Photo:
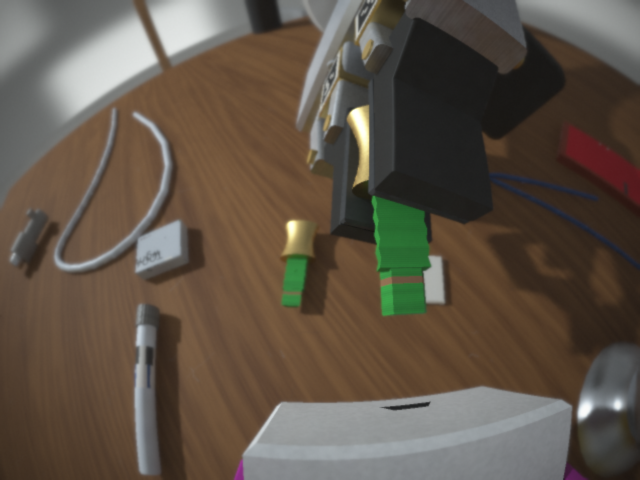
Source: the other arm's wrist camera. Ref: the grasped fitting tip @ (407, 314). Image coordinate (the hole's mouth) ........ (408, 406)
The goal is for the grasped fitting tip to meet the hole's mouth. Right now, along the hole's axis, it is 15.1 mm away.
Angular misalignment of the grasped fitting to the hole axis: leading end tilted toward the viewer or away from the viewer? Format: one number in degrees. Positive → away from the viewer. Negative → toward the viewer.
0
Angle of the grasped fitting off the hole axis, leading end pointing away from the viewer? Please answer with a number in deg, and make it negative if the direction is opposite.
0
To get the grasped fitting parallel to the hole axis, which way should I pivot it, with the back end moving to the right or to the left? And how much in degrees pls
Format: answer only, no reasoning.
0°
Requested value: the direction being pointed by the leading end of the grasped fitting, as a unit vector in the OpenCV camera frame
[0.00, 0.94, -0.34]
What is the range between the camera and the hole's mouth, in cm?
4.8 cm
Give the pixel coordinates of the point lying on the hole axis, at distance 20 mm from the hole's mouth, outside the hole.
(404, 284)
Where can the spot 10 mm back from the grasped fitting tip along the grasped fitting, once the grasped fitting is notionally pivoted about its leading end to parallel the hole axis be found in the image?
(402, 254)
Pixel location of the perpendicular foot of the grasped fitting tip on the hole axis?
(406, 314)
